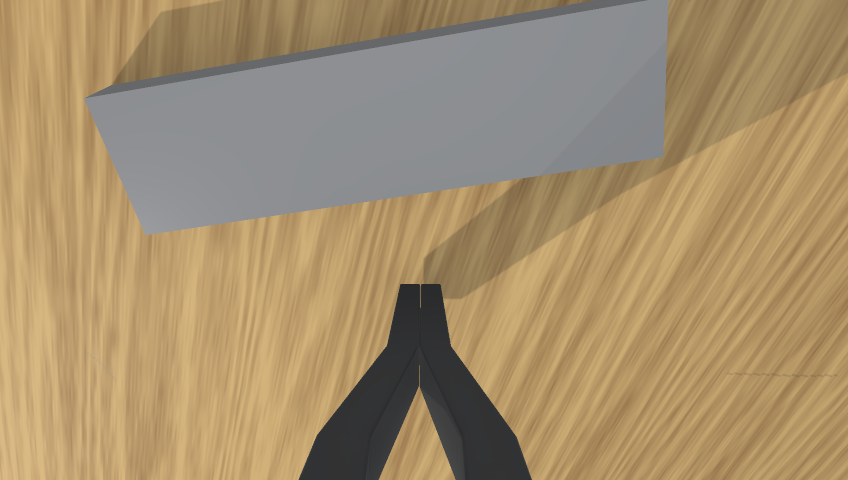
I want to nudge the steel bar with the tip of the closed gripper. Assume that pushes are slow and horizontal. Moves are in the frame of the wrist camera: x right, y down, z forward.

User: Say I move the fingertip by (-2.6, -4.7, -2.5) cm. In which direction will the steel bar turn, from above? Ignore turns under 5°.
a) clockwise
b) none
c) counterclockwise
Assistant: a
